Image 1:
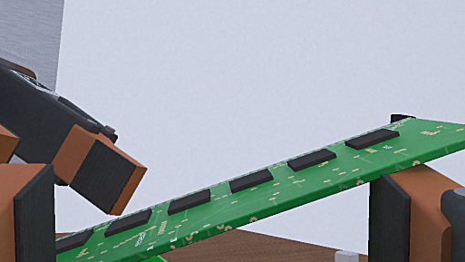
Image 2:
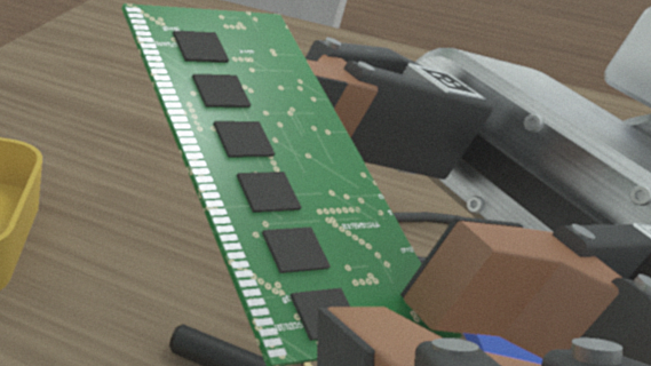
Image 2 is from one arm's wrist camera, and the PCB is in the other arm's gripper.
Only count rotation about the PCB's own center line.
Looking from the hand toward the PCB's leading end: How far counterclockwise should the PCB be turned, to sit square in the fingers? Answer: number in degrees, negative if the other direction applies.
-19
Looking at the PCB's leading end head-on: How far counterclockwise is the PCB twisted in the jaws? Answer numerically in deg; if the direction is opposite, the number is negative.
-19
